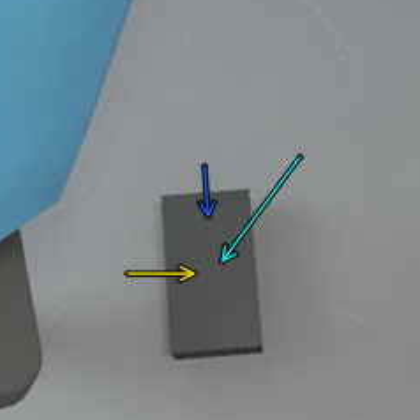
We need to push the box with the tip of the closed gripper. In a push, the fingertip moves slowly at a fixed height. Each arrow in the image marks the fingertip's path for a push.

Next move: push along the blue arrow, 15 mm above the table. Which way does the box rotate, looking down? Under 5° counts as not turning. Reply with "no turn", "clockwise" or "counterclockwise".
no turn
